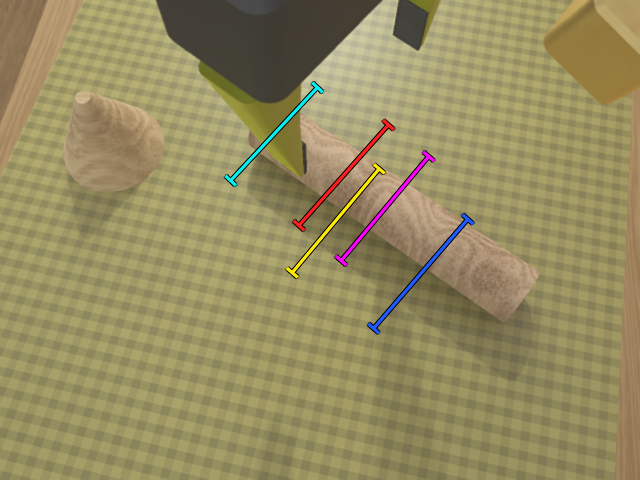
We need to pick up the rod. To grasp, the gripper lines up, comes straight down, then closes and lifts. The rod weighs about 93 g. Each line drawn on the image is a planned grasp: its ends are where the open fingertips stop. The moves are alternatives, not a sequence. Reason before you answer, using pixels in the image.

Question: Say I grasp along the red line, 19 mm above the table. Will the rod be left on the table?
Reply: Open fingertips: (298, 225) and (388, 124)
Way in: clear.
The fingers overlap it by 15 mm from their tips.
Width at the pads: 32 mm
Once gripped, the pads press on it about 5° from head-on.
Weight: about 93 g
Center of mass: (386, 205), 31 mm horizontally from the middle of where it's gripped
The pads can hold that.
Answer: No

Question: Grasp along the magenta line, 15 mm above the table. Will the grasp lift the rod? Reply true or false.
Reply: Open fingertips: (341, 260) and (428, 156)
Way in: clear.
The fingers overlap it by 18 mm from their tips.
Width at the pads: 33 mm
Once gripped, the pads press on it head-on.
Weight: about 93 g
Center of mass: (386, 205), 0 mm horizontally from the middle of where it's gripped
The pads can hold that.
Answer: true
